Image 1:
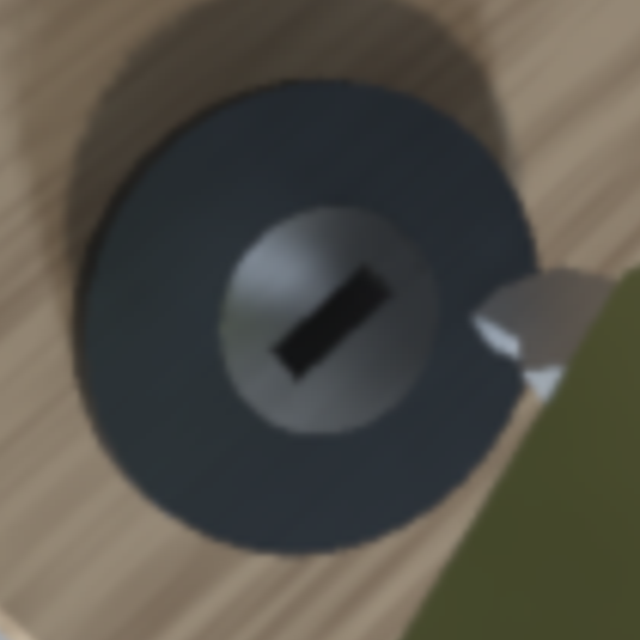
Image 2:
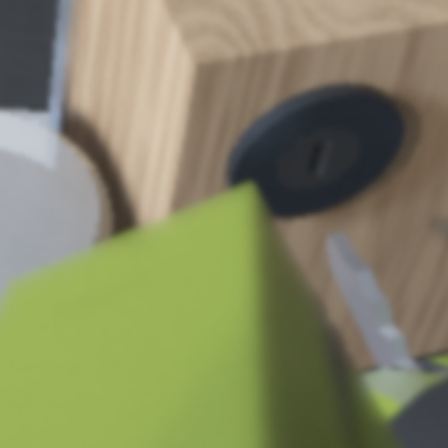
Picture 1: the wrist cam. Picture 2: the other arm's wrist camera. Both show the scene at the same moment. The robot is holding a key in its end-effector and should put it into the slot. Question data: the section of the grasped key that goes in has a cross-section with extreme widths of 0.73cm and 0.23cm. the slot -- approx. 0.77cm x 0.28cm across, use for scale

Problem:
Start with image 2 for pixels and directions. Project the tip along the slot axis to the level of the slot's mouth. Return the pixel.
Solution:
(305, 180)
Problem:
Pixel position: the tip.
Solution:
(335, 238)
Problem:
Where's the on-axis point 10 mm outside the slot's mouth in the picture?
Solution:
(345, 210)
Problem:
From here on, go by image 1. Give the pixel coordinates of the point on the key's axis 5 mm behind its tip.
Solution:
(543, 332)
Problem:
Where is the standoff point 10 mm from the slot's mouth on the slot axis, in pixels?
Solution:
(412, 349)
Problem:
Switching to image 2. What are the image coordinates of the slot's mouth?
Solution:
(318, 159)
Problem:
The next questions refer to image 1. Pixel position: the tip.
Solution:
(496, 317)
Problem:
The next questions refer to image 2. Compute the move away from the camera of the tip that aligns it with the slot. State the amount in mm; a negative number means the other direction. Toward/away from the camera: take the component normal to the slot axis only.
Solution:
-3.2
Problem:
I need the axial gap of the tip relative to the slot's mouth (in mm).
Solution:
11.6
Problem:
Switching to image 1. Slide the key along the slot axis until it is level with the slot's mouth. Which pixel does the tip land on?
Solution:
(400, 287)
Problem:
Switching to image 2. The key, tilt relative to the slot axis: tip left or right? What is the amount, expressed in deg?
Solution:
0.0°
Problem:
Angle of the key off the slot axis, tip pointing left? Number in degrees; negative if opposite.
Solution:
0.0
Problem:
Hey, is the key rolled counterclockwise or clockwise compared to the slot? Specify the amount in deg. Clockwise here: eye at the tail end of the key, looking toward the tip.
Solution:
0.7° clockwise
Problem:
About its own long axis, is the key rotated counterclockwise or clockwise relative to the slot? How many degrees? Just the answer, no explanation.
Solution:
0.7° clockwise
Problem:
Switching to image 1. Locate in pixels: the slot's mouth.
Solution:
(333, 320)
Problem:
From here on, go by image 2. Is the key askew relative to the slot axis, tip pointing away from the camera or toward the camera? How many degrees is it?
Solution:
0.0°
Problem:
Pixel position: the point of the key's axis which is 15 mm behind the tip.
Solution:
(376, 319)
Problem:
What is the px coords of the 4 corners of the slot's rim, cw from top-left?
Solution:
(314, 144), (332, 140), (322, 174), (305, 178)
